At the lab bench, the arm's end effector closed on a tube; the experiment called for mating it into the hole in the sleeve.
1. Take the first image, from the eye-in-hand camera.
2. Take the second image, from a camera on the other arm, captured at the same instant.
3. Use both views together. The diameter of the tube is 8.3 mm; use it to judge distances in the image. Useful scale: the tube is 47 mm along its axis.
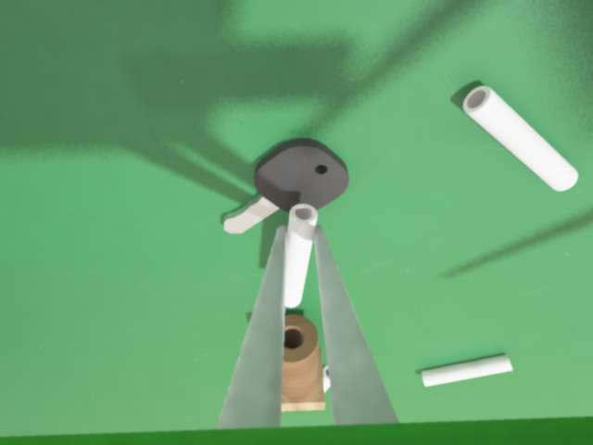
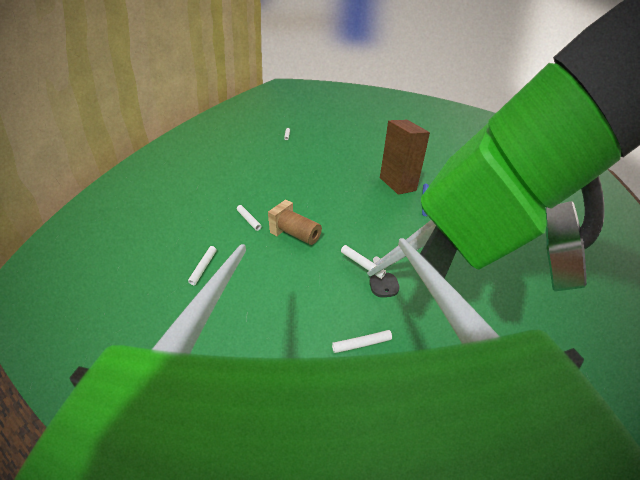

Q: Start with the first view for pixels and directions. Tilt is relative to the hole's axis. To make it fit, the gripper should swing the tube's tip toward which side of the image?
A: Right
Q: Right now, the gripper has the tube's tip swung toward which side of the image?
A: Left
